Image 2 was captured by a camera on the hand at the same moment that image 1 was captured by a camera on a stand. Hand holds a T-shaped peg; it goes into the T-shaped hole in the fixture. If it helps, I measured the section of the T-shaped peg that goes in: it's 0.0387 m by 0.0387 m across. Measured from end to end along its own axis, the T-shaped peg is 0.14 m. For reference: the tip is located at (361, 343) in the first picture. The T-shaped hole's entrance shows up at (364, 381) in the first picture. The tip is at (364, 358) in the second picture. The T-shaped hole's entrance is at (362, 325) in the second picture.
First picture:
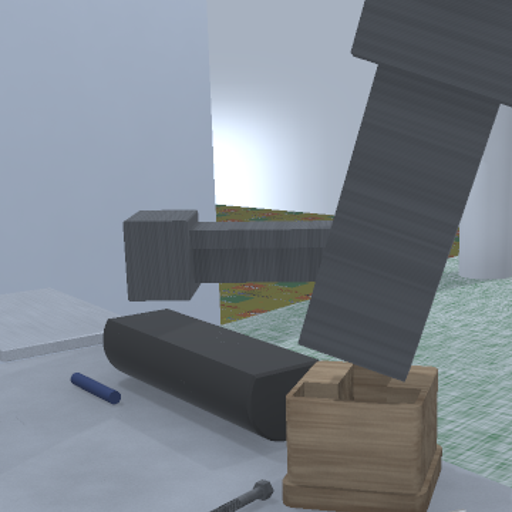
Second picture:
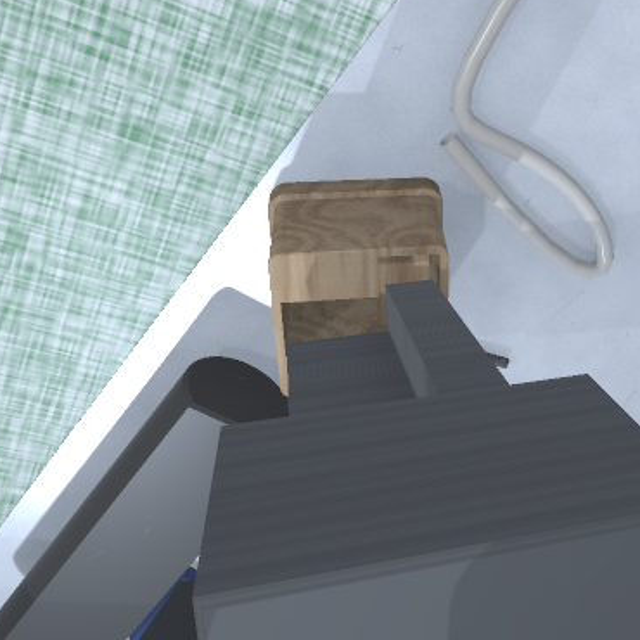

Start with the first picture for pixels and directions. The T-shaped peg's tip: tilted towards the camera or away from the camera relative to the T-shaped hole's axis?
away
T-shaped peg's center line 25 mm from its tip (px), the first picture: (381, 280)
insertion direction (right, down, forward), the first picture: [0.01, 0.97, 0.26]
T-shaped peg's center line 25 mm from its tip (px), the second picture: (374, 392)
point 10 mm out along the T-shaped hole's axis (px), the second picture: (364, 346)
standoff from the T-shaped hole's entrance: 14.0 mm
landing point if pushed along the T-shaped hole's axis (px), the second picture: (363, 328)
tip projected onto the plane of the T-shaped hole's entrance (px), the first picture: (362, 381)
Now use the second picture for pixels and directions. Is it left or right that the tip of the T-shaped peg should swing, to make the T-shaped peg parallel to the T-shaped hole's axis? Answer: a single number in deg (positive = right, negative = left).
4
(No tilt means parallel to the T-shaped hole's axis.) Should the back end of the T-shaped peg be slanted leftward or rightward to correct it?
It should be slanted leftward.
